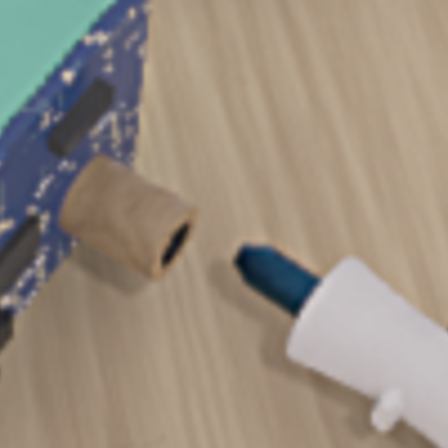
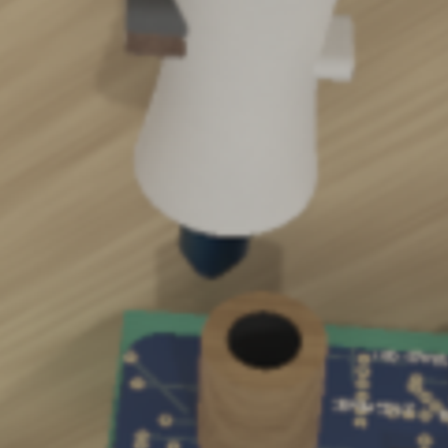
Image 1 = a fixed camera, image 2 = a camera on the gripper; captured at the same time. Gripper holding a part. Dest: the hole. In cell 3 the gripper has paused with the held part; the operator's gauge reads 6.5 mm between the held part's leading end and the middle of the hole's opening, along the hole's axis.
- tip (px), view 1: (239, 253)
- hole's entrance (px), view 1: (175, 244)
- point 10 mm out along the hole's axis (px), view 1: (244, 284)
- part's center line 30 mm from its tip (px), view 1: (441, 385)
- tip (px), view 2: (210, 265)
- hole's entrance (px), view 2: (264, 340)
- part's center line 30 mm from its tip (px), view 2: (250, 9)
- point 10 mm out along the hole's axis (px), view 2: (269, 264)
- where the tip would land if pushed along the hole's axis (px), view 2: (207, 314)
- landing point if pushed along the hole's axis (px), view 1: (195, 228)
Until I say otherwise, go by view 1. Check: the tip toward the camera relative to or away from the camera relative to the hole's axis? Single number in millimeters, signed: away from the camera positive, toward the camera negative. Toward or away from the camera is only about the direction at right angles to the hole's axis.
4.7
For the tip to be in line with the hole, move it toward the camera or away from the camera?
toward
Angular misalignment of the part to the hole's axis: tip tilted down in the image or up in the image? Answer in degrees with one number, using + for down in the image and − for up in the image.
-3
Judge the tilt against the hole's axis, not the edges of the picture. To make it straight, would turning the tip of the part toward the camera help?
Yes
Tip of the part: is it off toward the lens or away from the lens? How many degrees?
Away from the lens, 2°
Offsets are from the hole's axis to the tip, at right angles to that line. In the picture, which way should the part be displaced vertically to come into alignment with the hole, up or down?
Down
